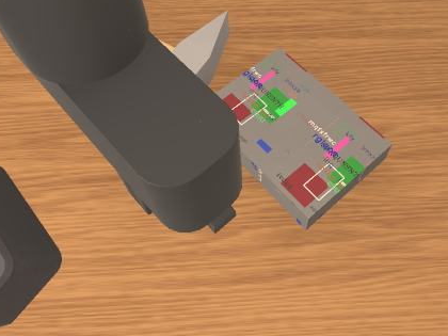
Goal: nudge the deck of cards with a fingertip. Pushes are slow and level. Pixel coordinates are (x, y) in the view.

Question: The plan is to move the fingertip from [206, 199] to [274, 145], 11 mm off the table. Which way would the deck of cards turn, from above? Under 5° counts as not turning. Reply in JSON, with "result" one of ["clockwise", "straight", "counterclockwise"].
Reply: {"result": "straight"}

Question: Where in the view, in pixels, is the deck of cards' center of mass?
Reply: [291, 132]
